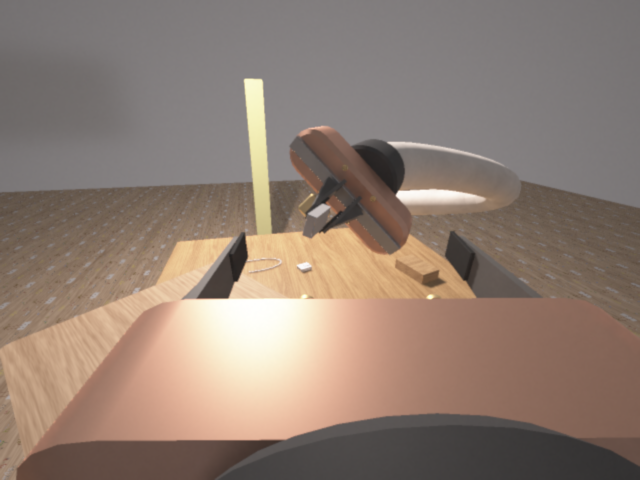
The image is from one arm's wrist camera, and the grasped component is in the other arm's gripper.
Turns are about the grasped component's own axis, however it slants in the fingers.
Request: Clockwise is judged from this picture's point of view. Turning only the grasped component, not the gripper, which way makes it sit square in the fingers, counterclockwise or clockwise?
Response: Clockwise

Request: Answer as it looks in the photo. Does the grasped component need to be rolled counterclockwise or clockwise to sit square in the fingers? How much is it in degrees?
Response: Clockwise, 28°

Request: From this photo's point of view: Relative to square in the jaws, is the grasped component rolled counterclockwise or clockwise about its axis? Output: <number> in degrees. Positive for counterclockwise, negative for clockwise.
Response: 28

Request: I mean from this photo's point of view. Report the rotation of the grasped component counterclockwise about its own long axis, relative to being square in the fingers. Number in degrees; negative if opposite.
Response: 28
